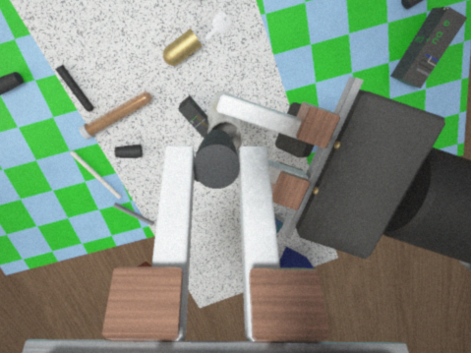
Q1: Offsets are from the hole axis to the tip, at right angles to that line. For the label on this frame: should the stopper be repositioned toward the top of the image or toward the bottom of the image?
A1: Bottom

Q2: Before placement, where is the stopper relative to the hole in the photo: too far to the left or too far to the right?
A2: It's too far to the left.

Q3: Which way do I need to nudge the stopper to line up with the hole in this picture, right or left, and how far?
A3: Right, 4.4 mm
